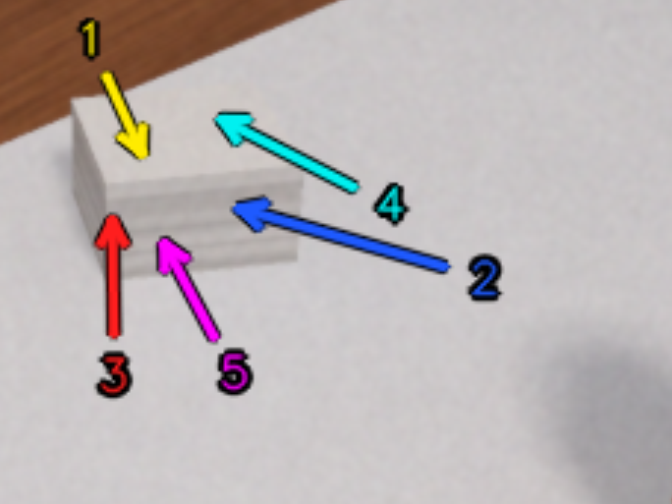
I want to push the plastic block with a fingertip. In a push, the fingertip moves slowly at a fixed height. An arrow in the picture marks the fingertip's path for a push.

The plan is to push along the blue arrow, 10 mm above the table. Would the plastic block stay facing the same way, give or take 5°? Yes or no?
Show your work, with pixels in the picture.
The push goes from [444, 266] to [239, 208].
In the picture, it goes mostly left.
The center of mass is at [181, 178]. Projected to the push's height, it's at [181, 190].
The push's line passes through the center of mass.
Pushing left, through the center of mass, slides it with almost no turn.
Answer: Yes
